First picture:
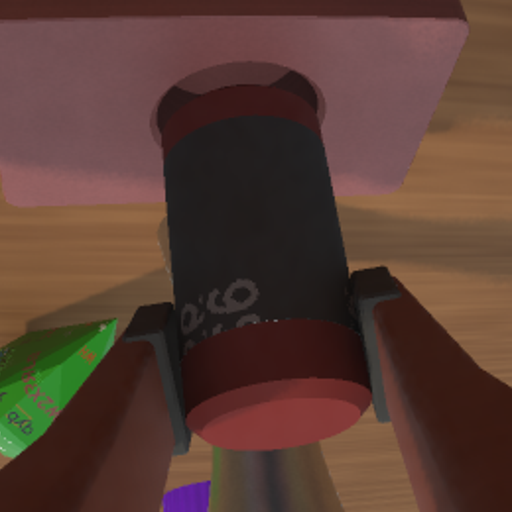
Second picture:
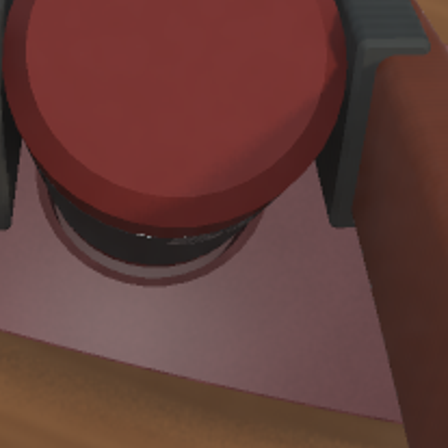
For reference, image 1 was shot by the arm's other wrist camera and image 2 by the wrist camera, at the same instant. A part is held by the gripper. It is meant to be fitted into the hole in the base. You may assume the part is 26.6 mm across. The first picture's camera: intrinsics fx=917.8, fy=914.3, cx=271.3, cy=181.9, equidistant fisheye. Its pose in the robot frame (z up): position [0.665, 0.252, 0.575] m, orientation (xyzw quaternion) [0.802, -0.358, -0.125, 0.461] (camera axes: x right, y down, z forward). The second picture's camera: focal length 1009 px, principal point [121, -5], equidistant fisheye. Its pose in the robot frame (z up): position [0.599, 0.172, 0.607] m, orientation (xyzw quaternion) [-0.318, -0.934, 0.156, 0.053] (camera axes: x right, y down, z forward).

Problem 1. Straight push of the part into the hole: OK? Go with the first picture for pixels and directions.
Yes. It's lined up and straight, so slide it straight in.

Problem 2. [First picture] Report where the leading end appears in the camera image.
[239, 126]

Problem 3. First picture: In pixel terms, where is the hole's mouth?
[238, 119]

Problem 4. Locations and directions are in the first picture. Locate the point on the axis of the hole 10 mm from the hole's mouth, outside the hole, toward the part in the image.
[245, 168]

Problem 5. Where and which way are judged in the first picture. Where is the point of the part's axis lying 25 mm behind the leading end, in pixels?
[257, 256]

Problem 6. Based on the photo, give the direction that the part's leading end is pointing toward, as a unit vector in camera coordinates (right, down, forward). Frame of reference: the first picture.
[-0.13, -0.83, 0.54]

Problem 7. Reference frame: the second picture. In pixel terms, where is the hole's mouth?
[154, 168]

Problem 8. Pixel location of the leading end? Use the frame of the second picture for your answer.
[154, 162]

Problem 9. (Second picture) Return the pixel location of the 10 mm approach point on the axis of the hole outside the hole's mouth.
[157, 154]

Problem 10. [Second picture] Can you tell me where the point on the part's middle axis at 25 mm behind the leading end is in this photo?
[162, 122]

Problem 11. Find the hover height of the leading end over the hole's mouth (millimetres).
1.2

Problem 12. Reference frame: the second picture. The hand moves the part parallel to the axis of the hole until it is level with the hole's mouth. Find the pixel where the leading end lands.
[154, 164]

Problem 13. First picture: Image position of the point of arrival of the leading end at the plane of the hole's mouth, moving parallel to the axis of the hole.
[238, 121]
